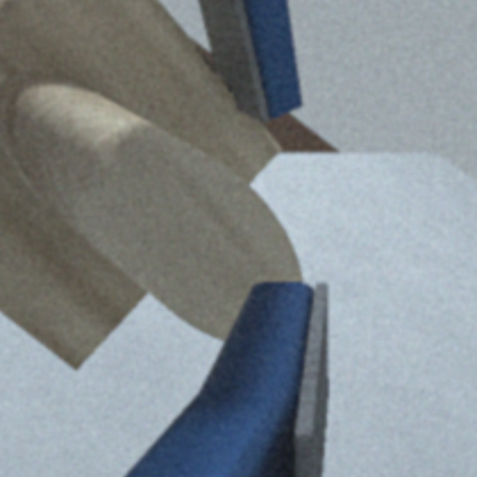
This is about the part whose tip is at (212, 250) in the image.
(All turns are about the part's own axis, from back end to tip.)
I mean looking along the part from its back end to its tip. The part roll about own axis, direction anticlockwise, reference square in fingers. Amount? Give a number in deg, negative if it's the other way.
-25.3
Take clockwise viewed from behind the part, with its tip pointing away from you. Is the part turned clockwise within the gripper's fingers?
yes
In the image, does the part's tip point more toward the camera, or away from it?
toward
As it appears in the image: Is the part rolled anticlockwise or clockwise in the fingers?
anticlockwise
